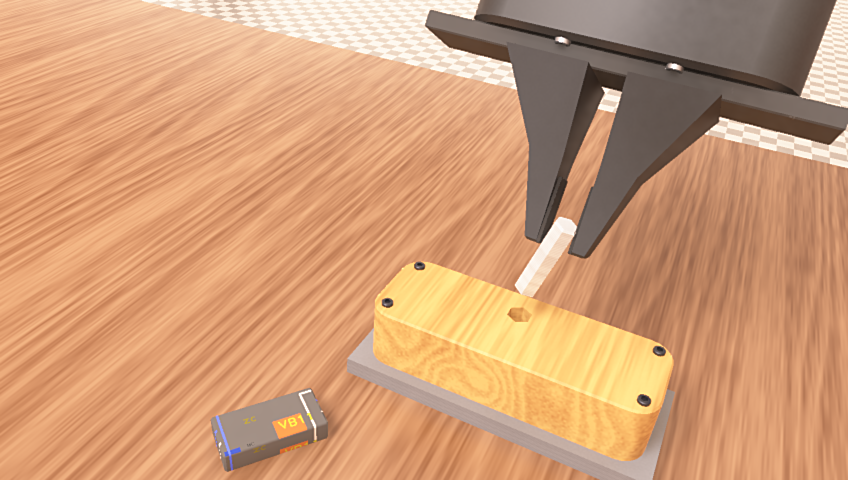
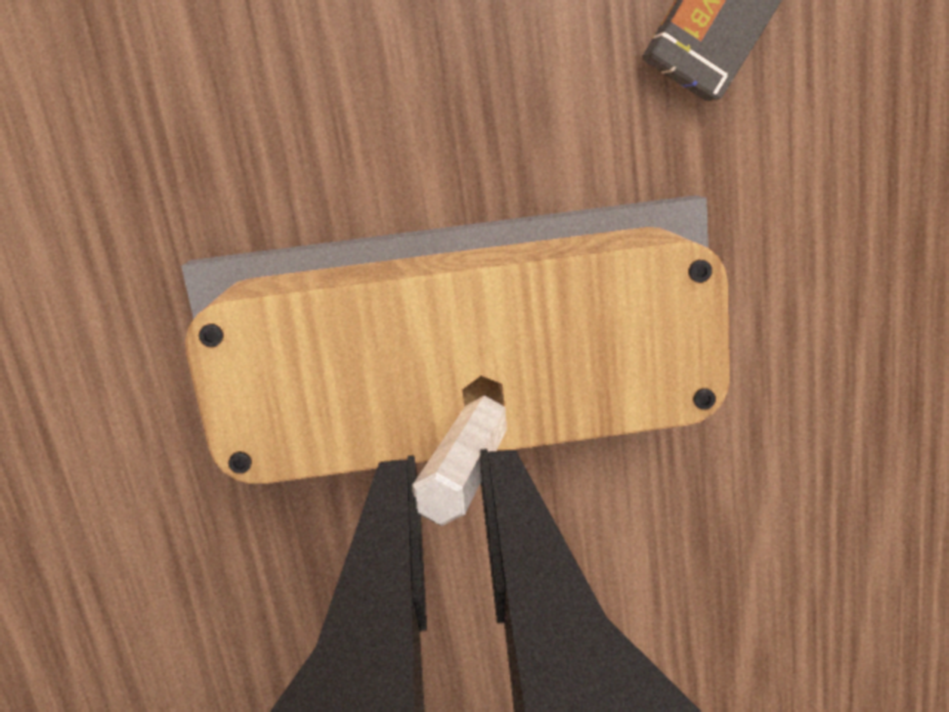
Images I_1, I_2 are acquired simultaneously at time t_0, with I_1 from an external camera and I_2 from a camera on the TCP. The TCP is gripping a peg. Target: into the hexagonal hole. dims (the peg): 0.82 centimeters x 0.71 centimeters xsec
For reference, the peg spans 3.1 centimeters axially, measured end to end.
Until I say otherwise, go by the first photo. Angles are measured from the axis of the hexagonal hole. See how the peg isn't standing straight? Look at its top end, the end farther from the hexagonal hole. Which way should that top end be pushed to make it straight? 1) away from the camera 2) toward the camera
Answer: 1

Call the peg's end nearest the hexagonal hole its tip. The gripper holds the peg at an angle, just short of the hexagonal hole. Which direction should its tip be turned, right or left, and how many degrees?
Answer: Right, 17 degrees

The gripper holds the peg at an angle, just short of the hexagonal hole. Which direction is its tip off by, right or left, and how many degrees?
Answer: Left, 17 degrees

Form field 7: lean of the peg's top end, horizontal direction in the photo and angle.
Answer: Right, 17°

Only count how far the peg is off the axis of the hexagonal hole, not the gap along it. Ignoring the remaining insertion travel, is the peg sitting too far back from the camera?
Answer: No.

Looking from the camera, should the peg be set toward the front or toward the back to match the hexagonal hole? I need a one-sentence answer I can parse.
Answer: It should be set toward the back.

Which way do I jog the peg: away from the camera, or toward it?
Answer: away
